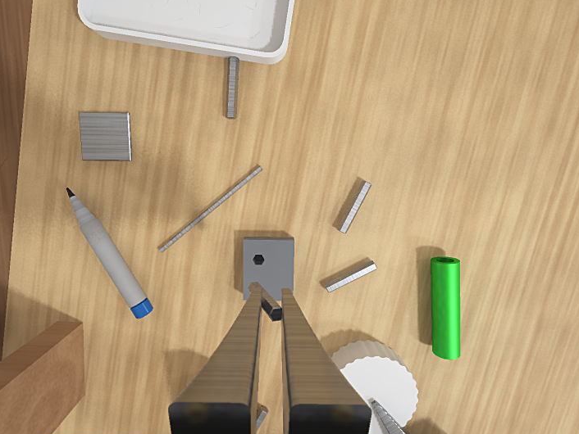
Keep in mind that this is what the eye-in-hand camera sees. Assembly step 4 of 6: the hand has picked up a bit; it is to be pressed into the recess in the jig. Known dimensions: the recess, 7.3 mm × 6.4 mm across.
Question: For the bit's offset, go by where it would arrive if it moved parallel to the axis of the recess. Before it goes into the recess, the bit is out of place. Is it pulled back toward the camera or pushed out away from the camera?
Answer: Pushed out
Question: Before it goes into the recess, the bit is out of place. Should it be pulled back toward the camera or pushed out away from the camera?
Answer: Pulled back
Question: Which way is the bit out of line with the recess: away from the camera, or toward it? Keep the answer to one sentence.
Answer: It is out of line away from the camera.
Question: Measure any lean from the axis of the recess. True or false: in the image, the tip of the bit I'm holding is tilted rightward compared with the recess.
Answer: False
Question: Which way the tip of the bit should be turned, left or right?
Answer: It should be turned to the right.
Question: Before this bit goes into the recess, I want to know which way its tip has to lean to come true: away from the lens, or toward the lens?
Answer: Toward the lens
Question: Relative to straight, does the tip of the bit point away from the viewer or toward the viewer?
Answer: away
